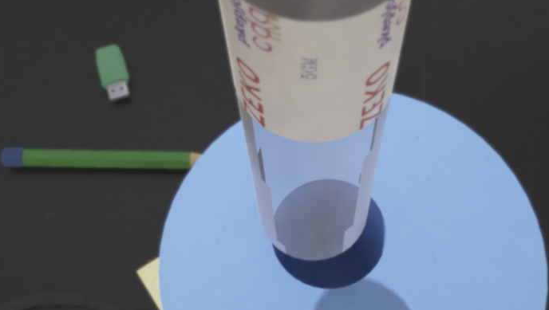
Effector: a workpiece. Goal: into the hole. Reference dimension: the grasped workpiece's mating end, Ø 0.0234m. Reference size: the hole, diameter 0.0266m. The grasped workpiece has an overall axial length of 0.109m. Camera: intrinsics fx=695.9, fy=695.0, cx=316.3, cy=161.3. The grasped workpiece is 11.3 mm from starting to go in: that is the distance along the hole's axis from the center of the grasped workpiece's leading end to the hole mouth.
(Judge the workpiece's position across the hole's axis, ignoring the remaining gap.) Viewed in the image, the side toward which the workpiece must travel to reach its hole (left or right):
Right

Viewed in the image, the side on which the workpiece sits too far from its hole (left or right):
Left

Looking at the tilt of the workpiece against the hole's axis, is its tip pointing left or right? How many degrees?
0°

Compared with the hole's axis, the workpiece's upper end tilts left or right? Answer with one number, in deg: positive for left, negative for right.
0

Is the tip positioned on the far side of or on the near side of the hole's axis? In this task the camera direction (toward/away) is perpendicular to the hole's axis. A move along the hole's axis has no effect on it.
Far side

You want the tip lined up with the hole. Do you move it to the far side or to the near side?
Near side

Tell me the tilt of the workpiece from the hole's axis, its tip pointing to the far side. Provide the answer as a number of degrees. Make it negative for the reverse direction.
-2

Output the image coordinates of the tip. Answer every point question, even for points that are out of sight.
(313, 209)

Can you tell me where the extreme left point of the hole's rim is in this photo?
(271, 230)

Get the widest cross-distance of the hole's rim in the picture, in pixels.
115 px

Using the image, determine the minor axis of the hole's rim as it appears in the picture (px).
109 px

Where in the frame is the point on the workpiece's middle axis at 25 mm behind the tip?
(313, 158)

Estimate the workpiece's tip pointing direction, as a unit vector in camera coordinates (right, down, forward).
[-0.01, 0.44, 0.90]

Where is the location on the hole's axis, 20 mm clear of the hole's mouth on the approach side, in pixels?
(330, 201)

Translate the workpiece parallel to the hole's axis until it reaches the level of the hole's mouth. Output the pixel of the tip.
(313, 226)

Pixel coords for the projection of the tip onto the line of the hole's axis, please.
(329, 215)

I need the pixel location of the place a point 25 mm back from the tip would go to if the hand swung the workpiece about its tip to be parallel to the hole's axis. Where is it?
(312, 162)

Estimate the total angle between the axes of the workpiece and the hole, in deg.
2°
